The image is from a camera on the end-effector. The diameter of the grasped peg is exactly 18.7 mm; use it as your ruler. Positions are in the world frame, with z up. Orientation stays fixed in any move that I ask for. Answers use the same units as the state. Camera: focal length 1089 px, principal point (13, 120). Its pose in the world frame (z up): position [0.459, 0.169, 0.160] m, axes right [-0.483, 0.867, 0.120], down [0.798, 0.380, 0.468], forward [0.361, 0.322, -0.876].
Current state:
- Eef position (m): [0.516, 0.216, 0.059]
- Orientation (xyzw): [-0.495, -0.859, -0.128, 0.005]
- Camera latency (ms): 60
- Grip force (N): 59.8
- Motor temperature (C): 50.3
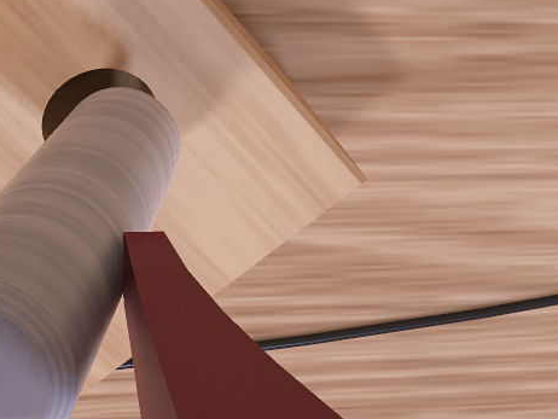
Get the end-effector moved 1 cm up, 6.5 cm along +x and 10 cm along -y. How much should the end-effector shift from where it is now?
[0.065, -0.100, 0.010]
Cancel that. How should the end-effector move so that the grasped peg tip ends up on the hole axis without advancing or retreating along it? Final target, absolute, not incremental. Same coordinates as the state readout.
[0.520, 0.217, 0.059]
